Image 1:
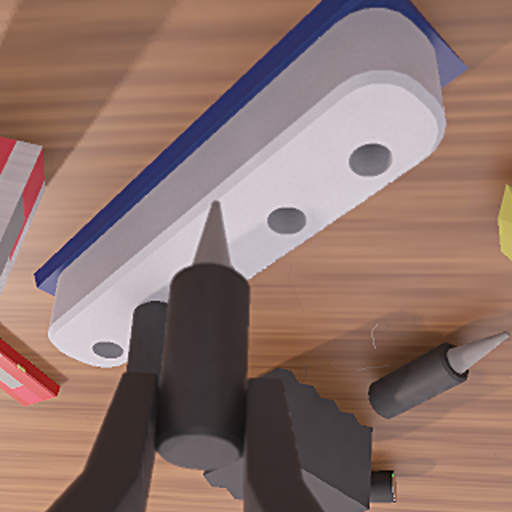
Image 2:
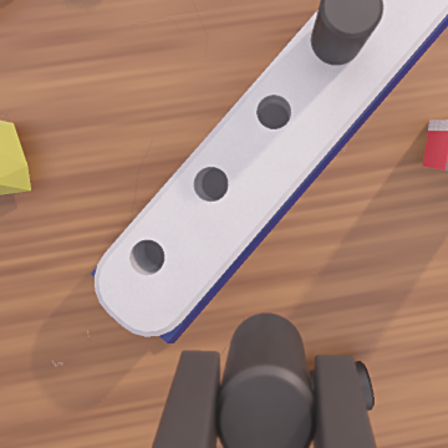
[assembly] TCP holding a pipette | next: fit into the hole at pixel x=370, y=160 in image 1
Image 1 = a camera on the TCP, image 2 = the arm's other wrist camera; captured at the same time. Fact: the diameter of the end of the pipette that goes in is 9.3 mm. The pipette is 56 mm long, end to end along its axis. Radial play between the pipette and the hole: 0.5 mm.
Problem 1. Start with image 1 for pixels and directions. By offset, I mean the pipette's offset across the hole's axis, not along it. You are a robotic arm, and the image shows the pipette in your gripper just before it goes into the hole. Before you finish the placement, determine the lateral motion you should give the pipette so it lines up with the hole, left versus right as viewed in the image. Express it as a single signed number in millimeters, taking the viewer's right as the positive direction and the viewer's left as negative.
+33.7 mm
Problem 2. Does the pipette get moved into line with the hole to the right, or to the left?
right
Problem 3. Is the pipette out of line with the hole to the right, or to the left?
left
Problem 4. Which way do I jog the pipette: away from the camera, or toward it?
away
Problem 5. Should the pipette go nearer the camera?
No
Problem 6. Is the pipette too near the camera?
Yes
